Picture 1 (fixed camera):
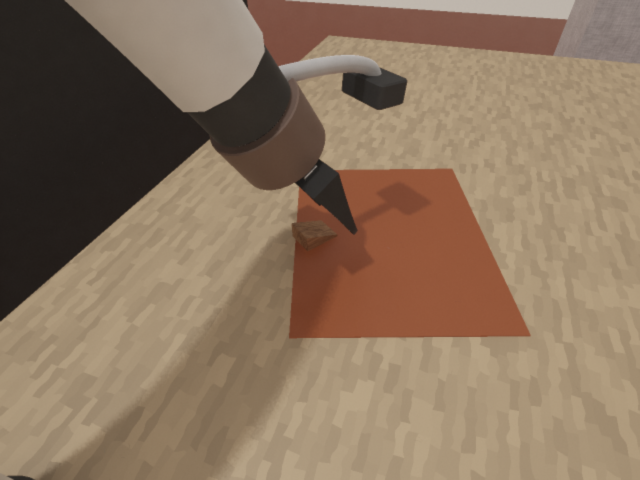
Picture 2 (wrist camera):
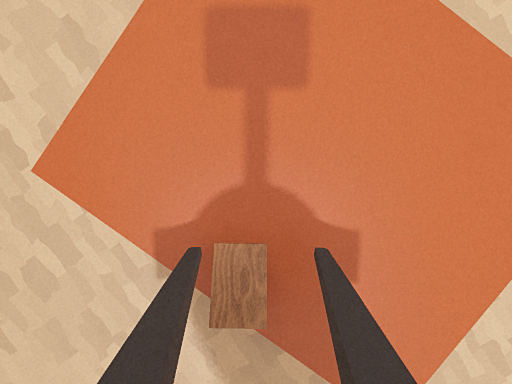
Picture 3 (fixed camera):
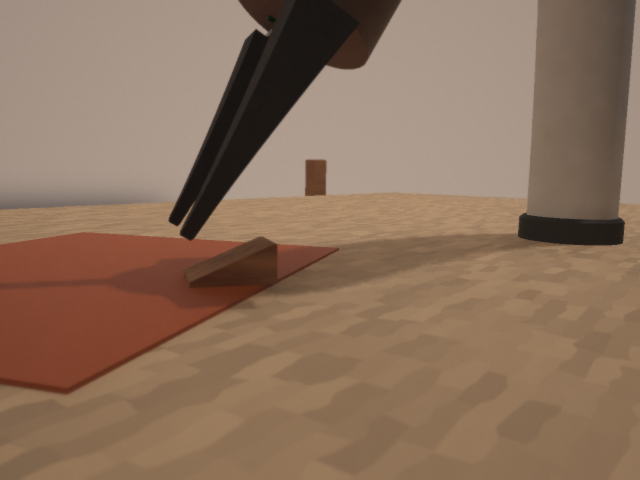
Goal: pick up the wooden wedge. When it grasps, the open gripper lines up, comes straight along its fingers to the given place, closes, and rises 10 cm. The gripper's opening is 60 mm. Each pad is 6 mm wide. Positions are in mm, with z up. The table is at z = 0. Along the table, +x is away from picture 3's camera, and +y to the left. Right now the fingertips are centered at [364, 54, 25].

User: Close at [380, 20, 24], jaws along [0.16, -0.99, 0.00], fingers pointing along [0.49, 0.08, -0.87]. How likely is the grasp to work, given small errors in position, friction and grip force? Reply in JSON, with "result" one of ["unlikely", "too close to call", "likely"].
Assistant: {"result": "unlikely"}
